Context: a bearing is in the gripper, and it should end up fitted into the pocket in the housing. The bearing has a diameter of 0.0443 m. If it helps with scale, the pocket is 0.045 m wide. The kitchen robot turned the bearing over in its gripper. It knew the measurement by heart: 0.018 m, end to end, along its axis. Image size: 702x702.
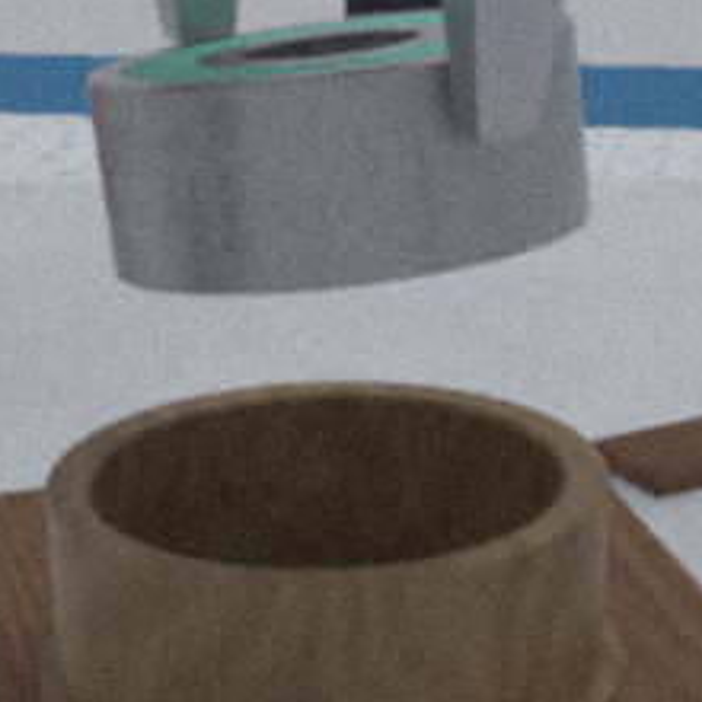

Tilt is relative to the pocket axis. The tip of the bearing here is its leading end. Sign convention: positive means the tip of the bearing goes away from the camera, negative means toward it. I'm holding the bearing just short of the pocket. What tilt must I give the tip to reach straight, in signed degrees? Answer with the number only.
6.0
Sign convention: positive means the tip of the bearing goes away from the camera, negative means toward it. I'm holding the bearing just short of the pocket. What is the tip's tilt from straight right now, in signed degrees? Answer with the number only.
-6.0
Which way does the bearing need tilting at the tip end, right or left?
Left
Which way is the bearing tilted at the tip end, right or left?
Right
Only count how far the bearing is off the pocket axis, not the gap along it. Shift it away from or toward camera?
Toward
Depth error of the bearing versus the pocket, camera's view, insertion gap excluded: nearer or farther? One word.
farther
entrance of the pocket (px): [326, 474]
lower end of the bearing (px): [352, 239]
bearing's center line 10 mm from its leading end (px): [339, 130]
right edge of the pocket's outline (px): [562, 467]
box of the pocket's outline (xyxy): [89, 394, 562, 567]
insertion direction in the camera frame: [0.02, 0.88, 0.47]
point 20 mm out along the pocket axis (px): [319, 267]
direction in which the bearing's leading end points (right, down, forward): [0.12, 0.92, 0.38]
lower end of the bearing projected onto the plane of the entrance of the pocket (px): [357, 455]
